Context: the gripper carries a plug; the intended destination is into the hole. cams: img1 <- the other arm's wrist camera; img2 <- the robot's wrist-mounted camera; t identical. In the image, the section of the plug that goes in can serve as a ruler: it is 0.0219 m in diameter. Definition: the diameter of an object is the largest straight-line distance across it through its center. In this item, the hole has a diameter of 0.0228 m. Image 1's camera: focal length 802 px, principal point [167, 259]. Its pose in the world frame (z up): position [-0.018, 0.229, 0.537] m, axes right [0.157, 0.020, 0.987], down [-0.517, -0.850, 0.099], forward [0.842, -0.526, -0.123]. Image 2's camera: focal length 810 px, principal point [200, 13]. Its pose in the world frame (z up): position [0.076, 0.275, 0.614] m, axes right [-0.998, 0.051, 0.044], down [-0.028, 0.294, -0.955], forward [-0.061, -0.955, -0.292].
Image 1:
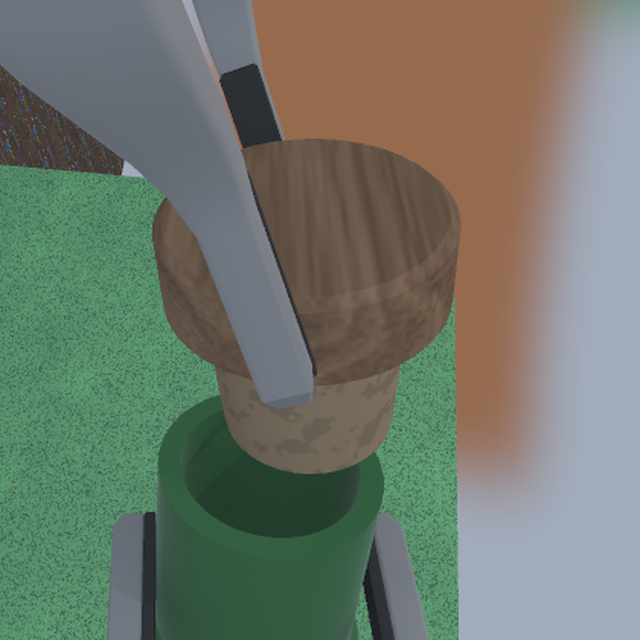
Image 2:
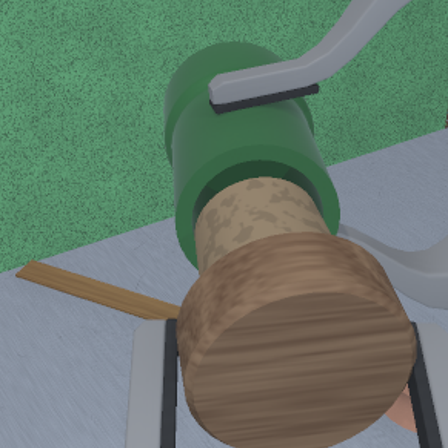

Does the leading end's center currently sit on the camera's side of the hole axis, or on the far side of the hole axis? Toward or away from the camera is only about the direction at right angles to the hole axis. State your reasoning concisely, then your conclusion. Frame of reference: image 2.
Image 2: leading end at [256, 229], hole at [258, 219]
Image 1: leading end at [306, 407], hole at [269, 464]
Let g be the gap along the axis, d the offset away from image 2's camera, and s the offset to the right in image 2
s ≈ -0.5 mm
In image 2 it looks 1.4 mm out along the axis: 0.53 g + 0.85 d = 1.4
In image 1 it looks 7.4 mm out along the axis: 0.7 g - 0.21 d - 0.68 s = 7.4
Solving: g = 8.9 mm, d = -3.9 mm
Answer: camera's side

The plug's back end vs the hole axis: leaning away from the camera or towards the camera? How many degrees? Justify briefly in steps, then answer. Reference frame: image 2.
Leading end at [256, 229]
20 mm back along its center line: [287, 323]
If it were straight, that would be at [274, 309]
The difference has a component of 18.4 px away from the camera
At about 6.12 px/mm, that's 18.4 / 6.12 = 3.0 mm
Its back end leans asin(3.0 / 20) = 9° that way, so its leading end points towards the camera
Answer: away, 9°

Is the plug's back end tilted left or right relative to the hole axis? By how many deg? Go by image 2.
right, 4°

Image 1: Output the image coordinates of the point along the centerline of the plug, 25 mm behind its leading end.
[302, 240]

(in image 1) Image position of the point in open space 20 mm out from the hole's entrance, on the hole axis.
[285, 338]

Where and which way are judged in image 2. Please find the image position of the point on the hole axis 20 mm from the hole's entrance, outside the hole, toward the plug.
[274, 291]

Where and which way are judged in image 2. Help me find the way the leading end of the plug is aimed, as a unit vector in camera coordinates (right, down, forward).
[-0.14, -0.41, 0.90]

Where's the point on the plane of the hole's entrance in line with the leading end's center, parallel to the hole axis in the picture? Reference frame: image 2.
[250, 200]

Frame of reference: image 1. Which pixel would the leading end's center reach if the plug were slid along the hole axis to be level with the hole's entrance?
[298, 459]

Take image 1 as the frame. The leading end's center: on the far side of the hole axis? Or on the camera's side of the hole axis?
far side

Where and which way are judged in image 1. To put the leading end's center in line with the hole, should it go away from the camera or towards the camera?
towards
